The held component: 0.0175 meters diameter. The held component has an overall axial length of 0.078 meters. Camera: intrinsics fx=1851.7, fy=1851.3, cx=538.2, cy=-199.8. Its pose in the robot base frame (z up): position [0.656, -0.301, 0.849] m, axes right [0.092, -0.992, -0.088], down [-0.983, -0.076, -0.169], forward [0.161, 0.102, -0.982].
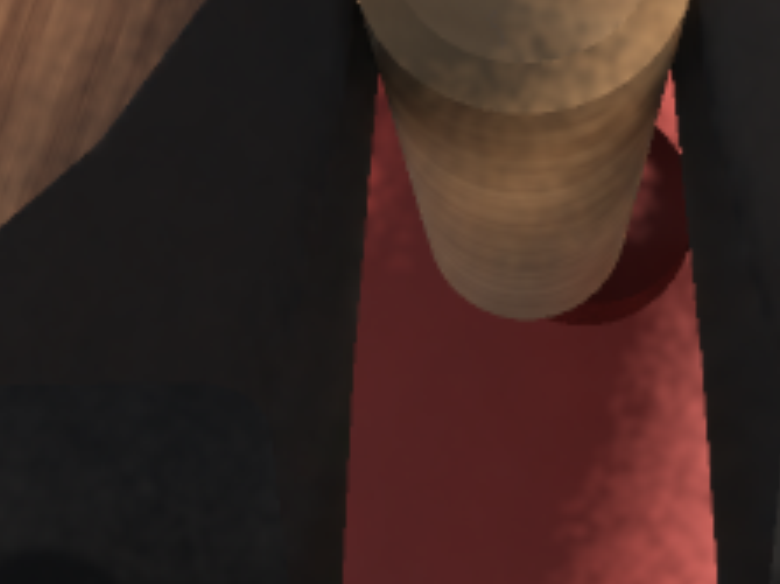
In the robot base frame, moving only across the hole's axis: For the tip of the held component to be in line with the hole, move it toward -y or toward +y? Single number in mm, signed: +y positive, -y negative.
-4.3
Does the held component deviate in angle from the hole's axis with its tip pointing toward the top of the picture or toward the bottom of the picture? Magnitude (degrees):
Down, 13°
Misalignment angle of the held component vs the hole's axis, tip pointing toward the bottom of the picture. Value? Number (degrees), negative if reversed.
13
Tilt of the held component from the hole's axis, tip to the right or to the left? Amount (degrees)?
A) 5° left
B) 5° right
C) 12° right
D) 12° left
A
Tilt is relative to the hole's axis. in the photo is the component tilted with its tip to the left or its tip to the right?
left
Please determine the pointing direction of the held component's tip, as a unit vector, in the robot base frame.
[-0.24, 0.07, -0.97]
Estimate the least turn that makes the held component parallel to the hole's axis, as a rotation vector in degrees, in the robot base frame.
[-4, -14, 0]
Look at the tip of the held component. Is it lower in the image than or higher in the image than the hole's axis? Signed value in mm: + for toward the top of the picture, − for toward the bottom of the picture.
-0.4
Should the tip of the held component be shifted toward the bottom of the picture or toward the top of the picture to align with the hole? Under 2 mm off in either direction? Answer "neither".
neither
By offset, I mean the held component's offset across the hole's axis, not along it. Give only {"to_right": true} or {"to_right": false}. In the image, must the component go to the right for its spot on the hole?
{"to_right": true}
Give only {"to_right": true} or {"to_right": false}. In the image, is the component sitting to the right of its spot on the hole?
{"to_right": false}
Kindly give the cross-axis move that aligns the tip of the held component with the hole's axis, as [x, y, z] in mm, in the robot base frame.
[0.8, -4.3, 0.0]
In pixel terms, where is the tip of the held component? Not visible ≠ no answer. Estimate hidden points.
[526, 220]
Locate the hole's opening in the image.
[582, 210]
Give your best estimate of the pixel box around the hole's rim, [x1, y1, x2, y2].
[471, 97, 694, 325]
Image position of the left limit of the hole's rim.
[471, 209]
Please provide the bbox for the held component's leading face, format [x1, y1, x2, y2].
[450, 145, 602, 298]
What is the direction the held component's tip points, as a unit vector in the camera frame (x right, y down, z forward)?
[0.00, 0.39, 0.92]
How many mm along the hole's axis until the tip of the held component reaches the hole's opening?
Hard to tell from nearly end-on: probably 2 to 21 mm. A side view would help.
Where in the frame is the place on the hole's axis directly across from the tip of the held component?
[575, 216]
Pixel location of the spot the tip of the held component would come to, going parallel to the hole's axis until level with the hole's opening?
[537, 214]
